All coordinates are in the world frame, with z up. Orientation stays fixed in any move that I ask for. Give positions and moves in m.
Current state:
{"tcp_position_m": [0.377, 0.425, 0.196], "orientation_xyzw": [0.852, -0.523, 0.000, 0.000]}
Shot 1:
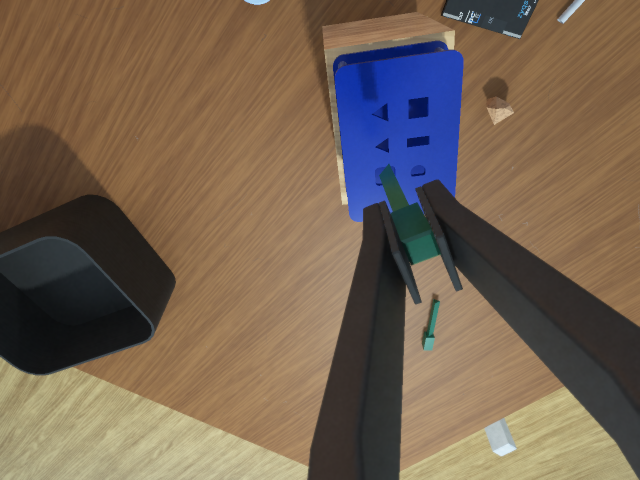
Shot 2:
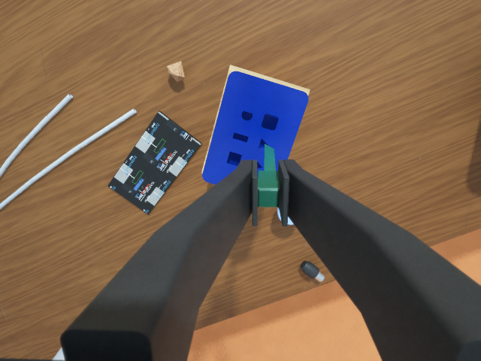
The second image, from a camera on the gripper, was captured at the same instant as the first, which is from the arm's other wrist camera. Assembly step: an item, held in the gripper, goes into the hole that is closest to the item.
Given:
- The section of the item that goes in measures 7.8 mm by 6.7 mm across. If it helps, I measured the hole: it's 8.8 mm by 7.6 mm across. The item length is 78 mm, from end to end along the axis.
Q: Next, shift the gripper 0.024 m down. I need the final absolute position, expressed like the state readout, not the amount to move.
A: [0.377, 0.425, 0.172]
